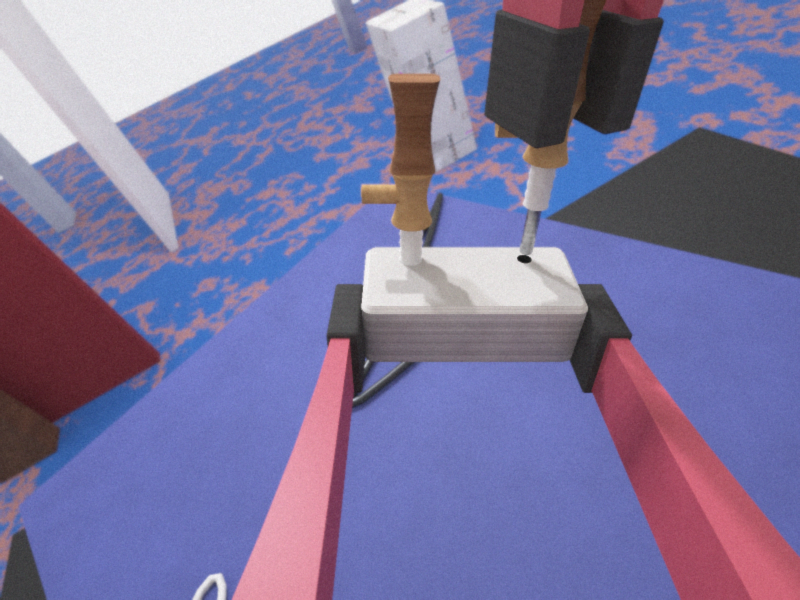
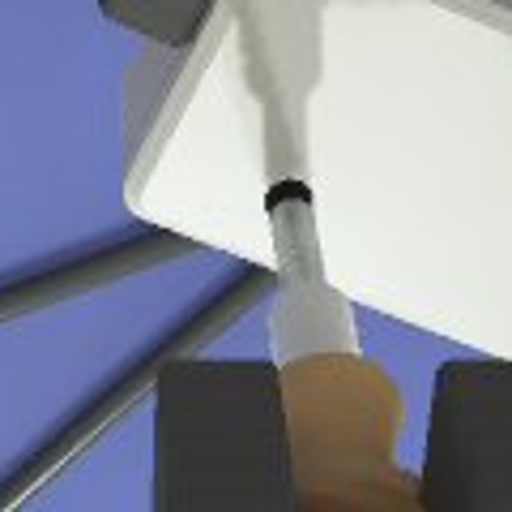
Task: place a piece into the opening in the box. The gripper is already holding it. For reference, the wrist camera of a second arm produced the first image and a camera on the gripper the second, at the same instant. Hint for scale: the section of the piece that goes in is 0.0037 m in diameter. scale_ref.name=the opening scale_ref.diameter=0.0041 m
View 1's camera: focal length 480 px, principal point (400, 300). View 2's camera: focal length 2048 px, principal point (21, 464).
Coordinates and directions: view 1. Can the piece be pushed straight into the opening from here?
Yes. It's lined up and straight, so slide it straight in.
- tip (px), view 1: (525, 251)
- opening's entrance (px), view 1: (524, 259)
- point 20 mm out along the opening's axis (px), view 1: (537, 195)
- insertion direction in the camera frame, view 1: [0.00, 0.75, 0.66]
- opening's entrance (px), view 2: (288, 201)
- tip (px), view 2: (291, 218)
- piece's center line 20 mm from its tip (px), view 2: (316, 357)
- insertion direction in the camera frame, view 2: [0.01, -0.60, 0.80]
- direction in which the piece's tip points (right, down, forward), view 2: [0.01, -0.60, 0.80]
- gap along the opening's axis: 0.0026 m
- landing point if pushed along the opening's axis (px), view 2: (288, 201)
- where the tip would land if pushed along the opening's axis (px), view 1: (524, 259)
